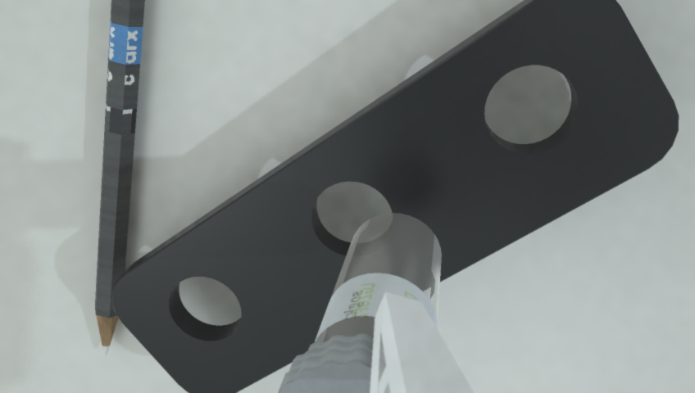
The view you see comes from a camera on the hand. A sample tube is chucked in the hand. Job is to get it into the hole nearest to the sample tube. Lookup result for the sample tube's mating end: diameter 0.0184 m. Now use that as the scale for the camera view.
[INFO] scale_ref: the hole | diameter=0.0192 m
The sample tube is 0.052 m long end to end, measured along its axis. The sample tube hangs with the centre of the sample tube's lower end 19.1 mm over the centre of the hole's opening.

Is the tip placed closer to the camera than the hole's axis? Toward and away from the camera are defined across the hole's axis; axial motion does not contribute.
yes

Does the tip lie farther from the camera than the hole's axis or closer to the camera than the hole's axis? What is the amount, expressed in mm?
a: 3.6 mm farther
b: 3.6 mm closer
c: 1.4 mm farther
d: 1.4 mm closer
b

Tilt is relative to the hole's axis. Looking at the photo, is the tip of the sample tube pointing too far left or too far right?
It's pointing too far right.

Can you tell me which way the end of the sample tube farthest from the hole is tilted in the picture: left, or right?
Left
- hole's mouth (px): (352, 219)
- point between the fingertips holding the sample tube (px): (367, 386)
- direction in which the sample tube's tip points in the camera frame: [0.16, -0.37, 0.91]
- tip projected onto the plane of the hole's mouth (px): (400, 214)
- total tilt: 2.6°
